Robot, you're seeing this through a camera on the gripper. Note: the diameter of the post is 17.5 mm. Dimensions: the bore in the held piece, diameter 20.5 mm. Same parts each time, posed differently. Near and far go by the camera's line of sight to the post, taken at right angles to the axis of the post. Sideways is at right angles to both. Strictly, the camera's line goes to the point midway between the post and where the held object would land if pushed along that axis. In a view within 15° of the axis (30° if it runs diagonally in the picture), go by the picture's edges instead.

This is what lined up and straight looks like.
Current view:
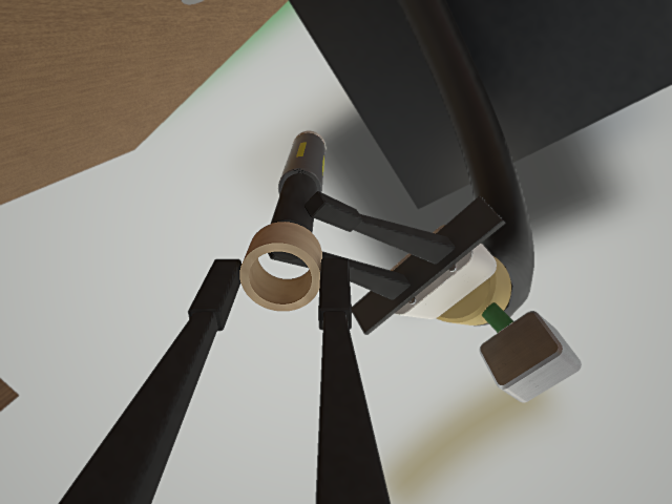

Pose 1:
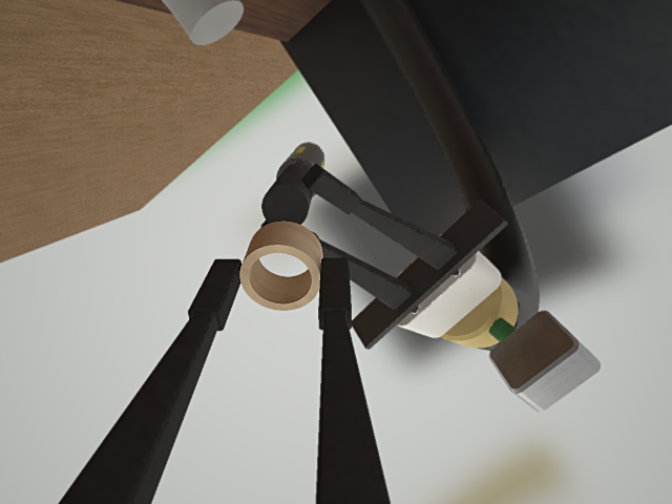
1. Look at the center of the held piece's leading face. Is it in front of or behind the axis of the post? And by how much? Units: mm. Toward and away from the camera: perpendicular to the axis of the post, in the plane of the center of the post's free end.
Behind, 13 mm

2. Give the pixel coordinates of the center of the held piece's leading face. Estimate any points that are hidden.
(286, 253)

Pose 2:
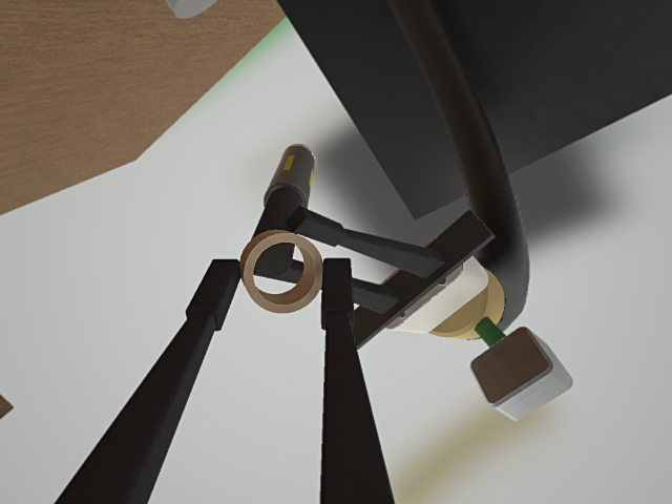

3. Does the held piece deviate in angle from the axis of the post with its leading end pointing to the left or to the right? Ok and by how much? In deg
Left, 12°

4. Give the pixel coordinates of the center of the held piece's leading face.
(276, 266)

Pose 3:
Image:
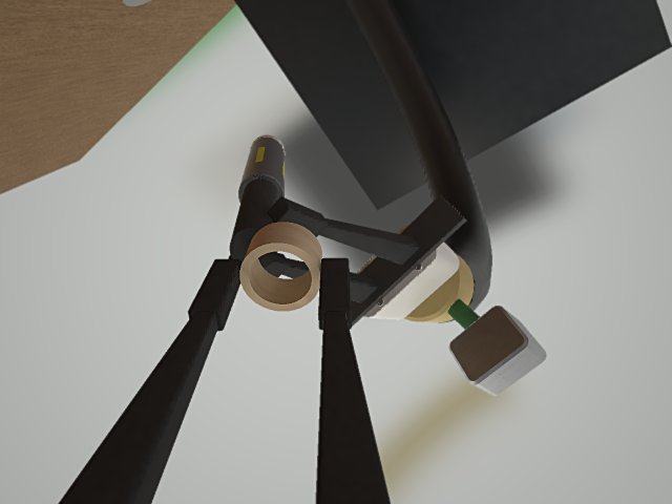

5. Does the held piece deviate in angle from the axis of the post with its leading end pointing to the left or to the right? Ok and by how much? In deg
Right, 6°

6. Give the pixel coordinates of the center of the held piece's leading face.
(285, 254)

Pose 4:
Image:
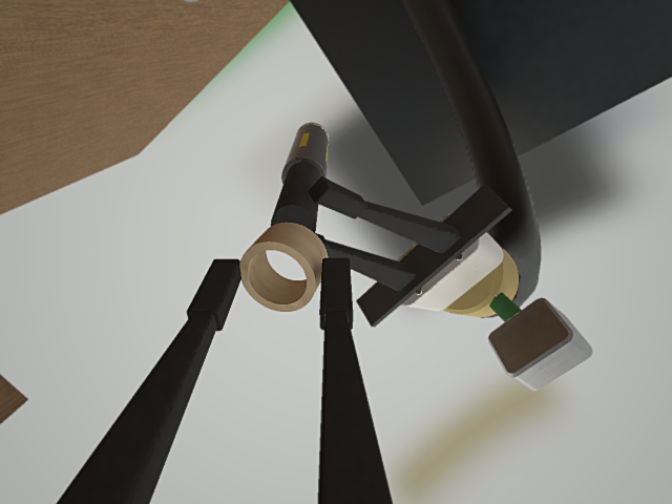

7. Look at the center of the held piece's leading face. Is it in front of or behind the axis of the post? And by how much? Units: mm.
Behind, 6 mm

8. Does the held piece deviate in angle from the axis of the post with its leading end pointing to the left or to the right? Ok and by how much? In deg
Right, 14°

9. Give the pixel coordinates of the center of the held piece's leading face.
(292, 256)

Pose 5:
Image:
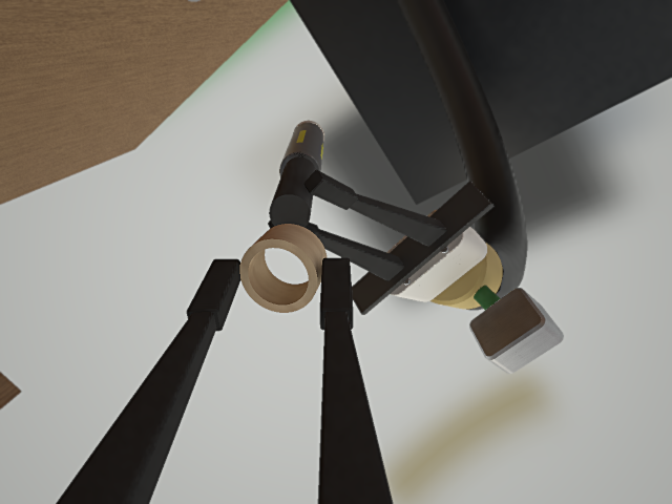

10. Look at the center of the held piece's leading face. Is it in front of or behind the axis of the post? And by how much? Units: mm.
Behind, 4 mm

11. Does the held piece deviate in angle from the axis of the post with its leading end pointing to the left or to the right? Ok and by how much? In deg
Right, 12°

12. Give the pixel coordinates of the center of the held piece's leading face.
(291, 258)

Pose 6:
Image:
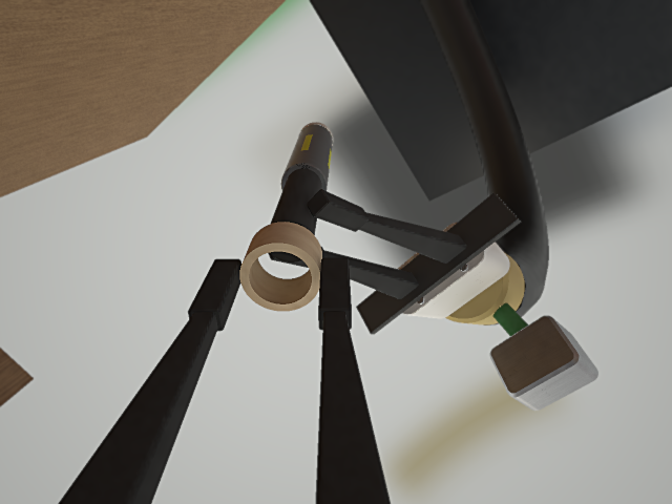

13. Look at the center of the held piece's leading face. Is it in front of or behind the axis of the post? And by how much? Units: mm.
Behind, 4 mm

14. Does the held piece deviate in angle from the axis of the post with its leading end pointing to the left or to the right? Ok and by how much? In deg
Left, 1°

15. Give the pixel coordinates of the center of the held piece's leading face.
(285, 254)

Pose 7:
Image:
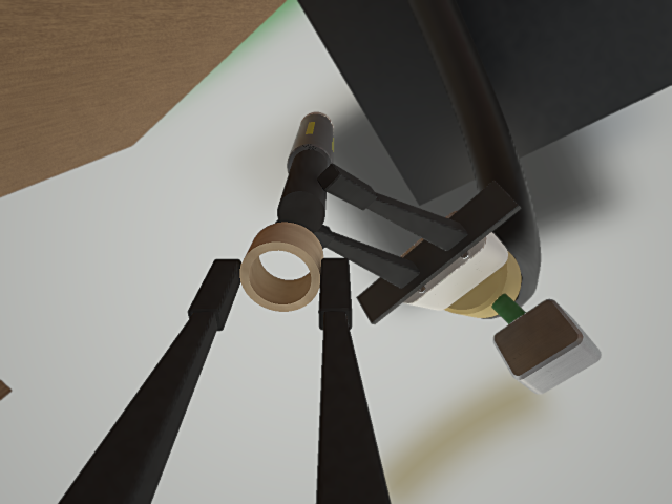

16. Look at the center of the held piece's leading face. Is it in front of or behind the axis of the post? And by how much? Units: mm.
Behind, 14 mm

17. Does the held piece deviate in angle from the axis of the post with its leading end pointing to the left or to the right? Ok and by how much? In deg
Right, 3°

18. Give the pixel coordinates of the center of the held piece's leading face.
(287, 255)
